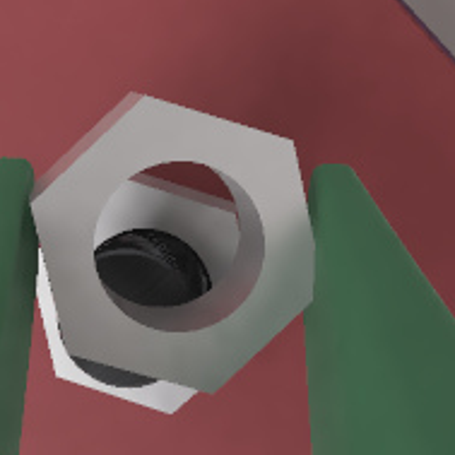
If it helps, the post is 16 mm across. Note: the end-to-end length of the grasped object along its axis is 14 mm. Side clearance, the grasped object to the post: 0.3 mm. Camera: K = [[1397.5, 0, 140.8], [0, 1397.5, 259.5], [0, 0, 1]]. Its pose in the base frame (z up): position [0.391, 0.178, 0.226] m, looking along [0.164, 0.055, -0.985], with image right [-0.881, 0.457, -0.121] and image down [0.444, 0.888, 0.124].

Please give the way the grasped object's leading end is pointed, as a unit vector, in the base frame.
[0.19, -0.12, -0.97]
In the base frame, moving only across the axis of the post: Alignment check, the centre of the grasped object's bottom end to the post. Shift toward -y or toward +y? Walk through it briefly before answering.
Move to the right ≈ -4.3 mm, along [-0.89, 0.46, 0.00]
Move toward the bottom of the picture ≈ 10.2 mm, along [0.46, 0.89, 0.00]
y: -4.3 × 0.46 + 10.2 × 0.89 = 7.1 mm
Answer: +y
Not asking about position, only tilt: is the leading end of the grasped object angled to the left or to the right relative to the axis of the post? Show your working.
Leading end at (162, 230)
10 mm back along its center line: (174, 242)
If it were straight, that would be at (151, 240)
The difference has a component of 23.2 px to the right
At about 10.17 px/mm, that's 23.2 / 10.17 = 2.3 mm
Its tail end leans asin(2.3 / 10) = 13° that way, so its leading end points to the left
Answer: left
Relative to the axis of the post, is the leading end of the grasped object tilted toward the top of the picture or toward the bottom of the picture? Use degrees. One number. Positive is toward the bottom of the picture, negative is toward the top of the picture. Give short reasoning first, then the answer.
Leading end at (162, 230)
10 mm back along its center line: (174, 242)
If it were straight, that would be at (151, 240)
The difference has a component of 2.0 px toward the bottom of the picture
At about 10.16 px/mm, that's 2.0 / 10.16 = 0.2 mm
Its tail end leans asin(0.2 / 10) = 1° that way, so its leading end points toward the top of the picture
Answer: -1
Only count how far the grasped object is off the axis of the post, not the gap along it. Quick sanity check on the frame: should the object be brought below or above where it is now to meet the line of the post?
Below
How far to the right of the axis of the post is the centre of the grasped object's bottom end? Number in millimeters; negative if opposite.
4.3
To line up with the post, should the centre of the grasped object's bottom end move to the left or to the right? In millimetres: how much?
left, 4.3 mm
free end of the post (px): (125, 319)
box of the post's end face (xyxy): [60, 253, 192, 384]
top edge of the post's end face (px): (125, 253)
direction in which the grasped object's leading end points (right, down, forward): [-0.11, -0.14, 0.98]
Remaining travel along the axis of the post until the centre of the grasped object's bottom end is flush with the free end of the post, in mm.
Can't tell exactly from nearly end-on: roughly 0 to 15 mm. A look from the side would help.
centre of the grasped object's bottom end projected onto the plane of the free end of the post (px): (165, 226)
